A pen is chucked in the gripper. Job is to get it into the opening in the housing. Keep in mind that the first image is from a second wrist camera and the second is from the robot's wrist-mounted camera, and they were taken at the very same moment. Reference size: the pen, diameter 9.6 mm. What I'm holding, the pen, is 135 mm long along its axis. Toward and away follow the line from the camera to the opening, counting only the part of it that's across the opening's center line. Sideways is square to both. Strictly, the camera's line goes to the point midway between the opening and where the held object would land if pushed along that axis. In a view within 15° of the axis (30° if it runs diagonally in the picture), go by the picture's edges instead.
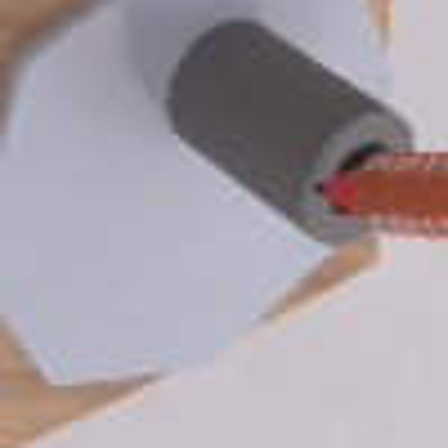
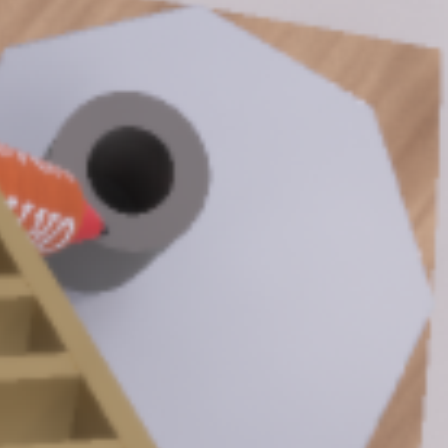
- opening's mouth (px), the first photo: (360, 179)
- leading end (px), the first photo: (316, 188)
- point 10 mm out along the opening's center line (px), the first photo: (418, 217)
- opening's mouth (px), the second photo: (131, 170)
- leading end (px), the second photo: (105, 230)
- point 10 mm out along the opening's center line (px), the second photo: (150, 146)
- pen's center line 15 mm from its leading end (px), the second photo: (53, 213)
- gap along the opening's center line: 0.04 cm
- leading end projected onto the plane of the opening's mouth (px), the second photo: (104, 231)
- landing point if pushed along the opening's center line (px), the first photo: (314, 187)
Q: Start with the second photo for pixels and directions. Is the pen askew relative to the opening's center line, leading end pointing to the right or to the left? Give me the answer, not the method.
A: right
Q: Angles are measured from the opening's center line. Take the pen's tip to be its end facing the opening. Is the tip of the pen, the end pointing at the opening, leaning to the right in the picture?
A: Yes
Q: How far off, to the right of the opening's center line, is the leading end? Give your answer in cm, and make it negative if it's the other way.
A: -0.37
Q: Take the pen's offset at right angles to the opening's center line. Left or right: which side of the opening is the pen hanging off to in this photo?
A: left
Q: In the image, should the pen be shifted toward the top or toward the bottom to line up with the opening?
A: Toward the top
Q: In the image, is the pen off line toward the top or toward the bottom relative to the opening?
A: Toward the bottom
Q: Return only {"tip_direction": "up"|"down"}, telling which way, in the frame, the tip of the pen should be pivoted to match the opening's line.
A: {"tip_direction": "down"}
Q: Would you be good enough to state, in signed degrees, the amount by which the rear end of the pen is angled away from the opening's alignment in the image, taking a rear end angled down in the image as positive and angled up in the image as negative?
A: +2.6°
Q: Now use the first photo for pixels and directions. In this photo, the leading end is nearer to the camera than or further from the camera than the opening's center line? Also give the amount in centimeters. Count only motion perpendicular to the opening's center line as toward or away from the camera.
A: 0.71 cm nearer
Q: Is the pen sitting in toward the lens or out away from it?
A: in
